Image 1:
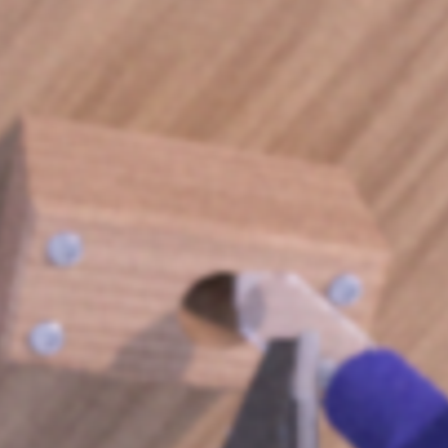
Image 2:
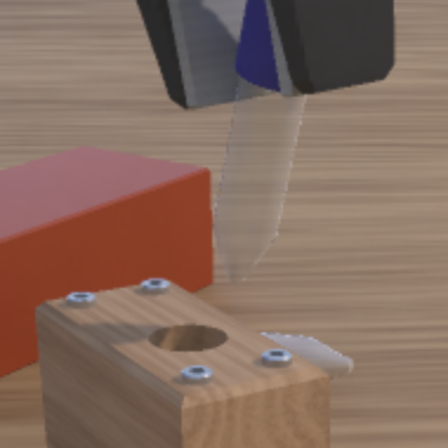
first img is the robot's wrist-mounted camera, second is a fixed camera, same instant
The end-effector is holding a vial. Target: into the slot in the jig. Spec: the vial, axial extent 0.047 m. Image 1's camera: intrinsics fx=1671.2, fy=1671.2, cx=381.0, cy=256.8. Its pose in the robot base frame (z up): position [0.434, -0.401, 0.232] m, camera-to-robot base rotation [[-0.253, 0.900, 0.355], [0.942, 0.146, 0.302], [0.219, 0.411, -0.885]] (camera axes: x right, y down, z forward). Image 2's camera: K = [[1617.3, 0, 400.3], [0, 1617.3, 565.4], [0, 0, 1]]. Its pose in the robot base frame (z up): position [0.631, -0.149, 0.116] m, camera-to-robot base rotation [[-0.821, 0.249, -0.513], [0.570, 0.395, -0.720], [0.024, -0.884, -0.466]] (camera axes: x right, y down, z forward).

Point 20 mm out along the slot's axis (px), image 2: (182, 204)
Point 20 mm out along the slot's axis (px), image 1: (244, 382)
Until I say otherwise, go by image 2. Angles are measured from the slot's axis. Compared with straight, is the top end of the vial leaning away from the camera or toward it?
Toward
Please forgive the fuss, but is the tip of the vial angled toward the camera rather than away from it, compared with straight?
No
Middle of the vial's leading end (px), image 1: (244, 281)
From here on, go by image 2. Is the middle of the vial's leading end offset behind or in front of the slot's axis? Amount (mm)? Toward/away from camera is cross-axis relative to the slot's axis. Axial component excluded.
3.7 mm behind
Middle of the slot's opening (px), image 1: (222, 310)
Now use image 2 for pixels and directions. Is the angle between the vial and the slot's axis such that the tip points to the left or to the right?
Left
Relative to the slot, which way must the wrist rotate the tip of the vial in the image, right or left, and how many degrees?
Right, 10.9 degrees
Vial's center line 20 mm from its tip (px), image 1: (316, 346)
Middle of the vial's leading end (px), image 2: (234, 279)
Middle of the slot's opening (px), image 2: (188, 337)
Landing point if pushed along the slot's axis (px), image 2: (235, 328)
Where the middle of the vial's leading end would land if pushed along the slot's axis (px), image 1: (236, 256)
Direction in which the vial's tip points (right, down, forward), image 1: [-0.49, -0.37, 0.79]
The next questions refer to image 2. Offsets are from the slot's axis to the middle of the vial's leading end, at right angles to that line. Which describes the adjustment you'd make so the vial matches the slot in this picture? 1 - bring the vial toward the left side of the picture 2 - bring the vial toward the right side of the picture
1
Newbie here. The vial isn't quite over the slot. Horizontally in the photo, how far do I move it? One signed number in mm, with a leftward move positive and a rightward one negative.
+7.2 mm
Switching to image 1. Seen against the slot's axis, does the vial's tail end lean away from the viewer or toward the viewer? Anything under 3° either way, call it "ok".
Away
